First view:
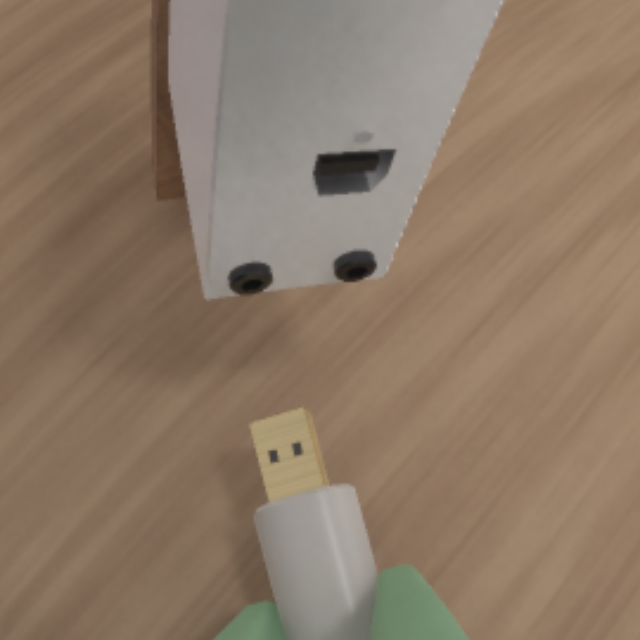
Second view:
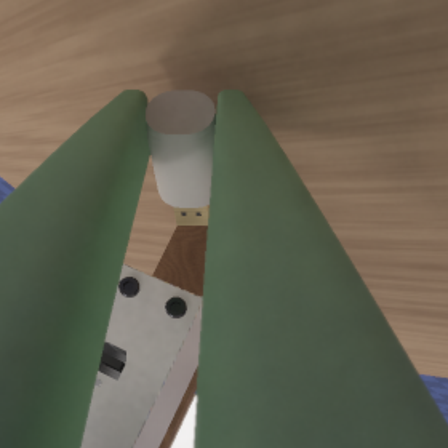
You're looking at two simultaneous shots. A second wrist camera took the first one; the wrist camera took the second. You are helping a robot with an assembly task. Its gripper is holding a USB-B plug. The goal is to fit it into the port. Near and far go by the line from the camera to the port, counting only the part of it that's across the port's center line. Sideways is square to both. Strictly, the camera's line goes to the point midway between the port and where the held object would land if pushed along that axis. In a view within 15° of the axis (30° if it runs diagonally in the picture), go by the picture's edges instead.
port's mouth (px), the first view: (351, 173)
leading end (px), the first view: (282, 417)
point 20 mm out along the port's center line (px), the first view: (393, 332)
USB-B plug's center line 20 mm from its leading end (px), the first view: (317, 552)
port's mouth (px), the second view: (109, 359)
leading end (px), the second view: (193, 213)
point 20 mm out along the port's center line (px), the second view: (90, 343)
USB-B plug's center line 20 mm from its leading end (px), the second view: (187, 166)
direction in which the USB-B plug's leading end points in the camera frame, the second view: [0.01, 0.68, 0.73]
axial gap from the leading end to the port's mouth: 12 mm
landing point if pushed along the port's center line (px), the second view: (197, 231)
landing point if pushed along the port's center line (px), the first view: (266, 346)

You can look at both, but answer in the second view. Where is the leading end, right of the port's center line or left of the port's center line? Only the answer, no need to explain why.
right

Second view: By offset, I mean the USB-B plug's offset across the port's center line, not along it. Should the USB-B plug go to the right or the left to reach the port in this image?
The left

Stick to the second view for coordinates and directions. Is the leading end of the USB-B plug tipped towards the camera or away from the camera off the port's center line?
towards

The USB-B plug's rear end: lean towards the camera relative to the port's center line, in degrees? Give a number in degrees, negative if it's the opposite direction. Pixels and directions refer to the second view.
-7

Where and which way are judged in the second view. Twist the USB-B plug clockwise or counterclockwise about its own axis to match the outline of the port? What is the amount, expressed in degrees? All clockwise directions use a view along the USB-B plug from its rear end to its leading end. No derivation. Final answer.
23° clockwise

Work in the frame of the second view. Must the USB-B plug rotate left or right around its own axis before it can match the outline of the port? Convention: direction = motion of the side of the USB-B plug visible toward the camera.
left

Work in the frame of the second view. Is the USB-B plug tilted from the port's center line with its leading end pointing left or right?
left

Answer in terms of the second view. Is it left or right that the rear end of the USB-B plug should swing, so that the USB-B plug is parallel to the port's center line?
left

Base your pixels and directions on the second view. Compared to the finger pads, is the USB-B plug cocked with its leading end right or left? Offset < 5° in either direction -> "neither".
neither

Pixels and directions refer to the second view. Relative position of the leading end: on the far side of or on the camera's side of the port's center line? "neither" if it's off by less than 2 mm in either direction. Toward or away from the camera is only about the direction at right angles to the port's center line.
far side

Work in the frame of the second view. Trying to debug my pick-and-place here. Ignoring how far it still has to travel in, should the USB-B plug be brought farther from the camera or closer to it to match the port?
Closer

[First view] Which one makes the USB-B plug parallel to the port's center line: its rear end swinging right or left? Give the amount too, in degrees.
1° left

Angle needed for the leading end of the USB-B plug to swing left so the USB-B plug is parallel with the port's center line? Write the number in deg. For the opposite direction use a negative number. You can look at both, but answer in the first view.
-1
